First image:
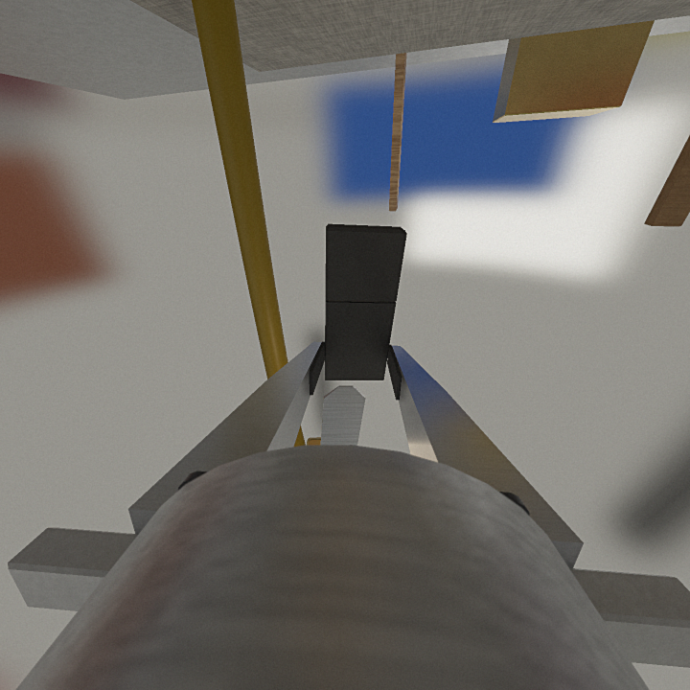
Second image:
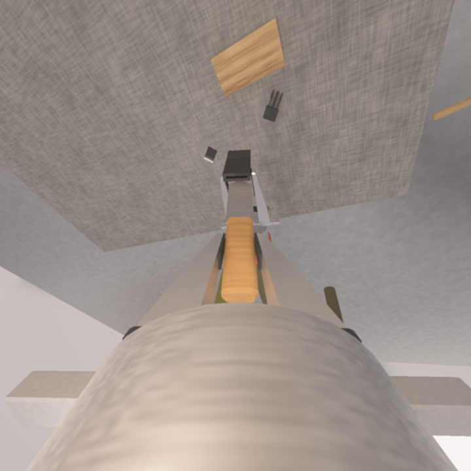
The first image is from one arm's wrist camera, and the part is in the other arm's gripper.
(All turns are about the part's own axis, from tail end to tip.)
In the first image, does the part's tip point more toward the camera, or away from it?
Toward
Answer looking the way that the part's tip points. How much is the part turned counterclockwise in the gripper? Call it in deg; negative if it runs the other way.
0
